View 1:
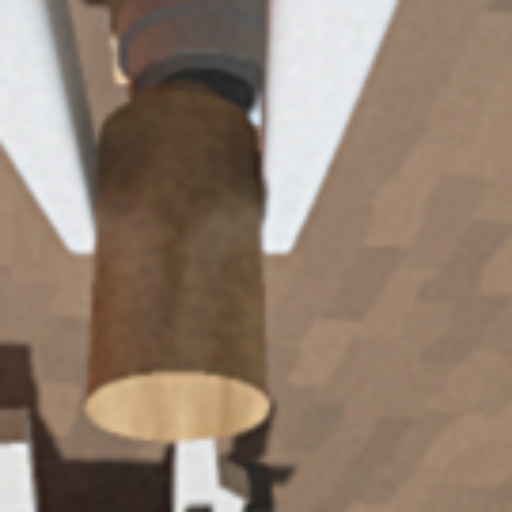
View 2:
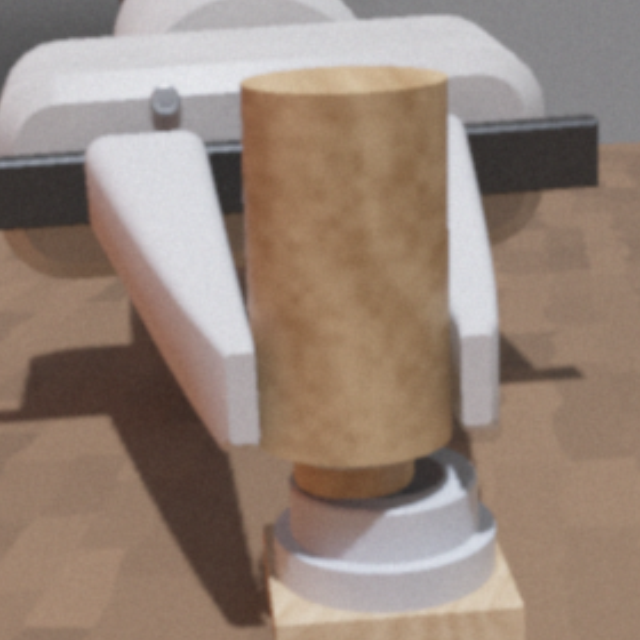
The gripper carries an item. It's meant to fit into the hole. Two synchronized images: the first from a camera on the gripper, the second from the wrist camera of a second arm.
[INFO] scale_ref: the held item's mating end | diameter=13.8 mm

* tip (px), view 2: (353, 478)
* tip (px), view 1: (179, 108)
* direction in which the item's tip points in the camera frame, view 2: [0.04, 0.96, 0.28]
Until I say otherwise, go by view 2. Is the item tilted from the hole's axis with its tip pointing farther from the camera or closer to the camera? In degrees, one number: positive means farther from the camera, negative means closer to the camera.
-3
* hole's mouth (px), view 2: (382, 473)
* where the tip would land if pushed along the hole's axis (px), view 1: (179, 105)
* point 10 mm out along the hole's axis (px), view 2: (379, 392)
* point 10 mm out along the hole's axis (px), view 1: (203, 157)
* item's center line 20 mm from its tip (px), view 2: (349, 310)
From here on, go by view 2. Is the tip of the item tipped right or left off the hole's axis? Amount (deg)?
1° left
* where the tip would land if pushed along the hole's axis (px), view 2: (353, 483)
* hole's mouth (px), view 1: (204, 97)
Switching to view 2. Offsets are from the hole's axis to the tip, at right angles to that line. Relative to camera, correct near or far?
Far
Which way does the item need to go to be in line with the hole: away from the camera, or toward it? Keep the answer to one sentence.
It needs to go away from the camera.
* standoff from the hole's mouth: 0.0005 m
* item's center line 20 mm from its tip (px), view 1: (178, 228)
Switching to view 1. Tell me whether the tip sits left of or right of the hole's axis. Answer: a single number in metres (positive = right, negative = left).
-0.0035
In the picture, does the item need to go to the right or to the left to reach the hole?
It needs to go to the right.
